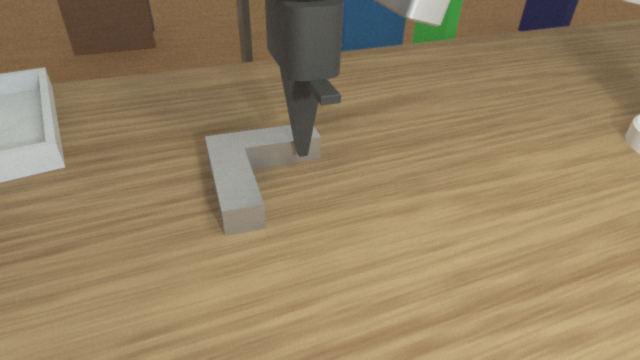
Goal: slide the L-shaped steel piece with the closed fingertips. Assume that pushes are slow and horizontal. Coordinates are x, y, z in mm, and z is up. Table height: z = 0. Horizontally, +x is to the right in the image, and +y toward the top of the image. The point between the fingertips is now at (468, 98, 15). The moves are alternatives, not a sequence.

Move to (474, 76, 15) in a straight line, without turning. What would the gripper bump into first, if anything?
Nothing

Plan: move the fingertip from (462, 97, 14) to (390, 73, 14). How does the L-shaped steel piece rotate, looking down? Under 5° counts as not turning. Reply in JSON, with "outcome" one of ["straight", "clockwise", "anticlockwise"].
{"outcome": "straight"}

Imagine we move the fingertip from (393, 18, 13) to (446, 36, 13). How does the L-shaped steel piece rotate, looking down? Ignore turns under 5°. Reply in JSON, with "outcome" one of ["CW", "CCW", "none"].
{"outcome": "CCW"}

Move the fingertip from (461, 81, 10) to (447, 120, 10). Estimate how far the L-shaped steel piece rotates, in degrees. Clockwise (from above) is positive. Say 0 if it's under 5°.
-17

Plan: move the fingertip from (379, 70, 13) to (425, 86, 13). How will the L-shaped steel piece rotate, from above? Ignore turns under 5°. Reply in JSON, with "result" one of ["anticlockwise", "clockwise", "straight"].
{"result": "straight"}

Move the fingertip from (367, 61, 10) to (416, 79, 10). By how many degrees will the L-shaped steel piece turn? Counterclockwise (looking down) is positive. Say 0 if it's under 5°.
0

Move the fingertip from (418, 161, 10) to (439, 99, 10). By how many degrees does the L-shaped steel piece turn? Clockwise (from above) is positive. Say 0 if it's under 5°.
9

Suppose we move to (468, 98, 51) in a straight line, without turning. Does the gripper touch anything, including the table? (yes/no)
no

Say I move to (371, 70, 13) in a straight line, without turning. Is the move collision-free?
No.

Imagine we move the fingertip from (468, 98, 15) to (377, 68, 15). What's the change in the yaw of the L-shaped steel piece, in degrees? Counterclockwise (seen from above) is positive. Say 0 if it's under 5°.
0

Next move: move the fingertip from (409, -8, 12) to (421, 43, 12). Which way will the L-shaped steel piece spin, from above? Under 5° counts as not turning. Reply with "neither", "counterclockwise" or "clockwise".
counterclockwise

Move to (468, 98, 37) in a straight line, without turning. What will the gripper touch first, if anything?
Nothing

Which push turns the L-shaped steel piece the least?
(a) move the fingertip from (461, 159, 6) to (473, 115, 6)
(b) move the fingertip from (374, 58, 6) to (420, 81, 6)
(b)
